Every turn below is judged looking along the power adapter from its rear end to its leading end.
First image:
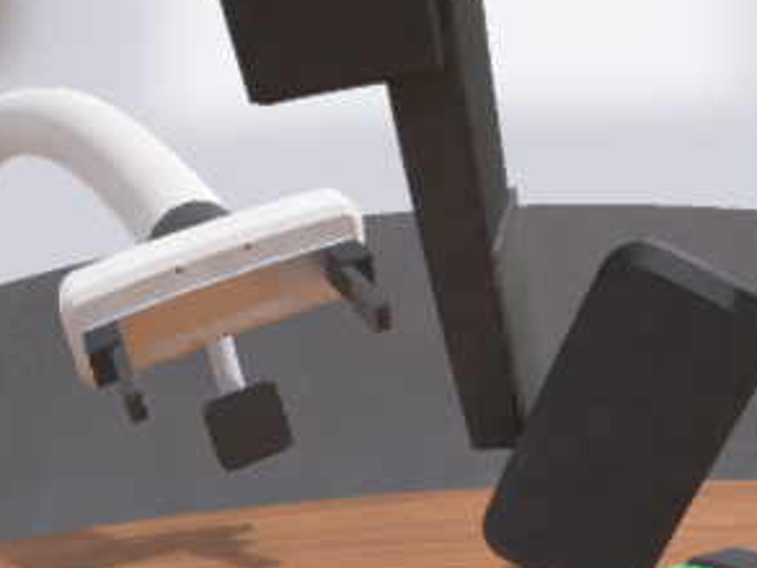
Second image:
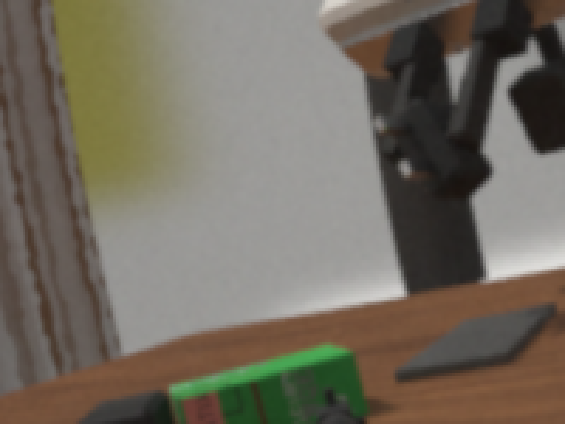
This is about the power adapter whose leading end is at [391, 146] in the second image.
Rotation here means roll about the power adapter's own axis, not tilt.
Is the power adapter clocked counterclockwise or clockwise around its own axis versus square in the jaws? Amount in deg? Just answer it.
27° clockwise

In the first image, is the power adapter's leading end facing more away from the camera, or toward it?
away
